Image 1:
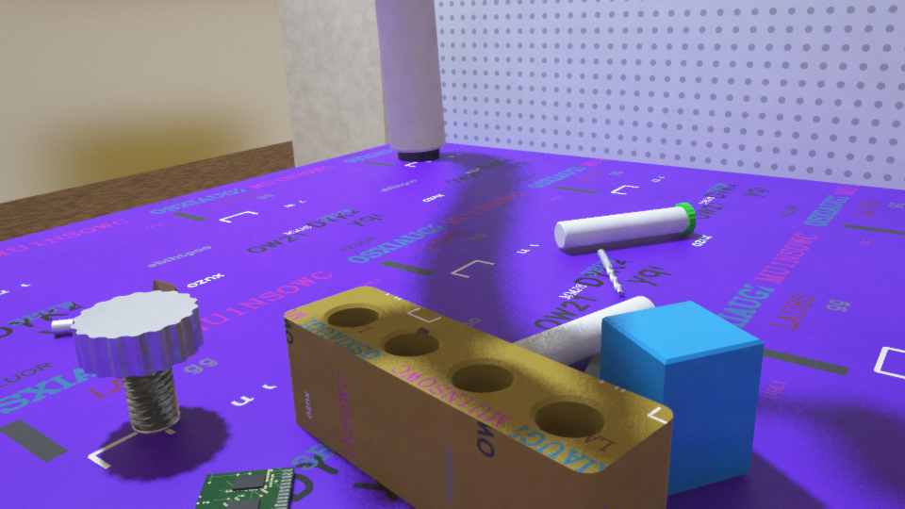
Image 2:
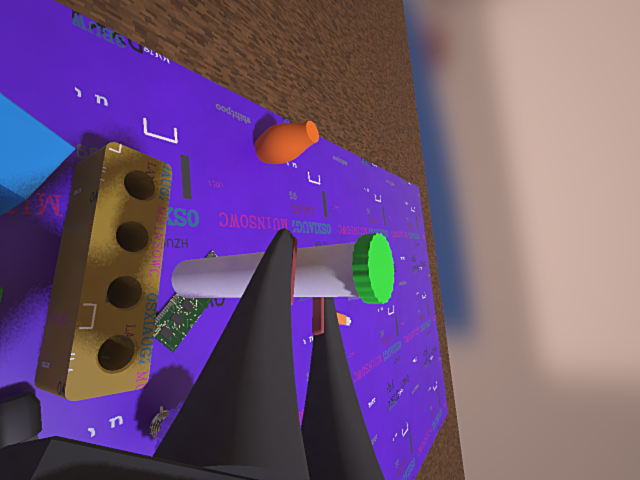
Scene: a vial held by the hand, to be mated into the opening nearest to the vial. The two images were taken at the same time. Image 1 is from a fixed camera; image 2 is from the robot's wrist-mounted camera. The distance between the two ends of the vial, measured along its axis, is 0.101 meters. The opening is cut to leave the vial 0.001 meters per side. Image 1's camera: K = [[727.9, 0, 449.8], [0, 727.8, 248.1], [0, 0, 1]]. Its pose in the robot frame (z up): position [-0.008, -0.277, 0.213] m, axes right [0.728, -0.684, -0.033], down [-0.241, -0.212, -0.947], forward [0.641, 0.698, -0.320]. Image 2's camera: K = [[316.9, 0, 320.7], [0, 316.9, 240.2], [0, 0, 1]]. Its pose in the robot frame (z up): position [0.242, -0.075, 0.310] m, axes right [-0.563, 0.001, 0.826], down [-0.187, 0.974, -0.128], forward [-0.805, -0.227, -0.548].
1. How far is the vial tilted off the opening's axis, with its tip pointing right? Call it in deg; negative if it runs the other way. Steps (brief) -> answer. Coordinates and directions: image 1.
Tip at [418, 147]
30 mm back along its center line: [409, 55]
If it were straight, that would be at [414, 54]
The difference has a component of 4.5 px left
At about 3.11 px/mm, that's 4.5 / 3.11 = 1.4 mm
Its back end leans asin(1.4 / 30) = 3° that way, so its tip points right
=> 3

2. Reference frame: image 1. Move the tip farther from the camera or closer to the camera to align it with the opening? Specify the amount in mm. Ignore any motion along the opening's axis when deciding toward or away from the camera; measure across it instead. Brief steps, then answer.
Image 1: tip at [418, 147], opening at [411, 341]
Image 2: tip at [187, 278], opening at [126, 292]
Let g be the gap along the axis, d the offset away from image 1's camera, and s the offset to the right in image 1
s ≈ 5.8 mm
In image 1 it looks 64.4 mm out along the axis: 0.9 g + 0.43 d - 0.01 s = 64.4
In image 2 it looks 25.9 mm out along the axis: 0.42 g - 0.67 d - 0.61 s = 25.9
Solving: g = 71.3 mm, d = 0.7 mm
=> 0.7 mm closer

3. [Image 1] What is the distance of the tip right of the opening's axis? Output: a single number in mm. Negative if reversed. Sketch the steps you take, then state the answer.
Tip at [418, 147], opening at [411, 341]
Gap along the axis ≈ 71.3 mm
Pushed straight in, it lands at [427, 340]
Its miss has a component of 15.9 px right
Scale that way ≈ 2.74 px/mm
Offset = 15.9 / 2.74 = 5.8 mm
=> 5.8
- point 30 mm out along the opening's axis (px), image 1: [407, 264]
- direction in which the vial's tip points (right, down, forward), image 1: [0.08, 0.94, 0.33]
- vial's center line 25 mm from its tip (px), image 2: [222, 276]
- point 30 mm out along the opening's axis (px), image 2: [151, 289]
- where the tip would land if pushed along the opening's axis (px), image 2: [119, 286]

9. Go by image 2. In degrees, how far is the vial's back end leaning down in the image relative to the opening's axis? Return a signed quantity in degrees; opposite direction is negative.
2

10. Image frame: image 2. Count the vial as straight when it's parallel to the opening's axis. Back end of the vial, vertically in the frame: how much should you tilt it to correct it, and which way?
2°, up
